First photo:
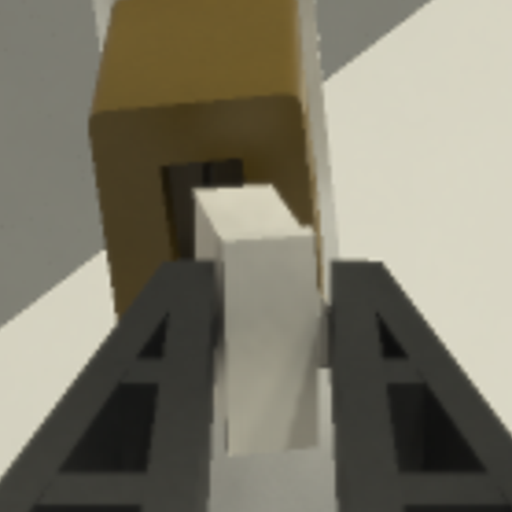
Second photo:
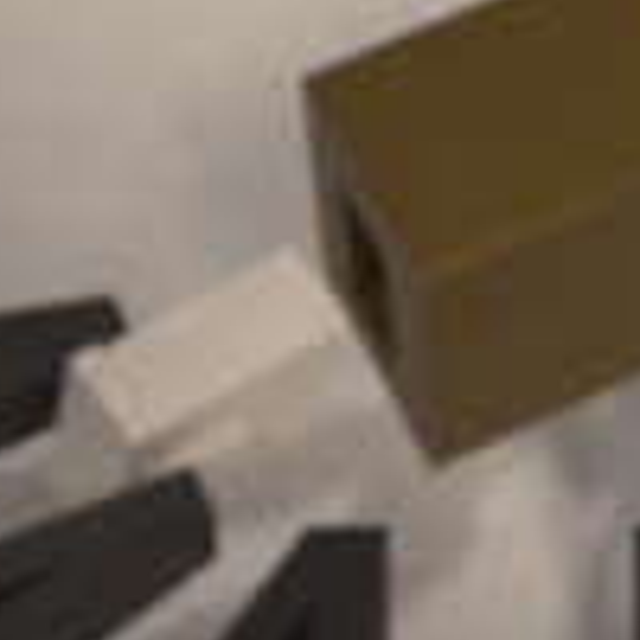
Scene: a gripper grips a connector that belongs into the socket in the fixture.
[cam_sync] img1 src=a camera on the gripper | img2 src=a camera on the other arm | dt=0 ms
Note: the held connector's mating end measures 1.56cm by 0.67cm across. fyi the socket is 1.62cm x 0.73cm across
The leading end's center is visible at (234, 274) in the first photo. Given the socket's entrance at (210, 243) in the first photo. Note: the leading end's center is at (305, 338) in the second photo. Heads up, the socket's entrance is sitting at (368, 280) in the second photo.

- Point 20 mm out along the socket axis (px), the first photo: (204, 368)
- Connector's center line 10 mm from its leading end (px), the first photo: (254, 312)
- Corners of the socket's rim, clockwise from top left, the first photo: (159, 165), (241, 157), (261, 318), (180, 325)
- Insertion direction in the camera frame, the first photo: [-0.01, -0.31, 0.95]
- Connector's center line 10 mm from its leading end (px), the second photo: (185, 407)
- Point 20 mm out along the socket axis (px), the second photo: (102, 398)
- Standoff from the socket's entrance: 6 mm
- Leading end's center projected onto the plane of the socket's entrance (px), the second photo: (382, 304)
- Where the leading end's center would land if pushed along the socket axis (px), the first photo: (235, 241)
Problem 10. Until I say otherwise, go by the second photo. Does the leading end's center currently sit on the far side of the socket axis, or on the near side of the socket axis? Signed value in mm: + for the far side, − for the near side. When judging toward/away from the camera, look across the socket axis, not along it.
-1
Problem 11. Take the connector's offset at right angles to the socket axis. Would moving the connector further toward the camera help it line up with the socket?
No
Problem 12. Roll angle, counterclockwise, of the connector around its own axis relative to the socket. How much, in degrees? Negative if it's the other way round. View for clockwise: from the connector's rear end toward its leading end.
-6
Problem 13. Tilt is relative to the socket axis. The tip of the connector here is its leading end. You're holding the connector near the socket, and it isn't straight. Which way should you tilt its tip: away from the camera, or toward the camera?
toward
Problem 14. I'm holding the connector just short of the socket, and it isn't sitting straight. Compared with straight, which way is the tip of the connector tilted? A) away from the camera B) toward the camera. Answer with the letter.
A
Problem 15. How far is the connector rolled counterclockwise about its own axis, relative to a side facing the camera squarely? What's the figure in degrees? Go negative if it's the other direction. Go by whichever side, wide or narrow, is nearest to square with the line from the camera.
20
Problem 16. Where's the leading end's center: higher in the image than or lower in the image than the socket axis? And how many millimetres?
2 mm lower
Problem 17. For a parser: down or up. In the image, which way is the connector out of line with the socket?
down
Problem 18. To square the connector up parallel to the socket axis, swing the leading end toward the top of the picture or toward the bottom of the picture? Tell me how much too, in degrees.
5° down
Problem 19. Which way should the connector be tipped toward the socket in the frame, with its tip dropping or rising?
dropping
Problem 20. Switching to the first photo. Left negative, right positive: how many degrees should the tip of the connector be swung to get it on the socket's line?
10°
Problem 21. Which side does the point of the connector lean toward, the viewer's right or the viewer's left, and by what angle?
The viewer's left, 10°
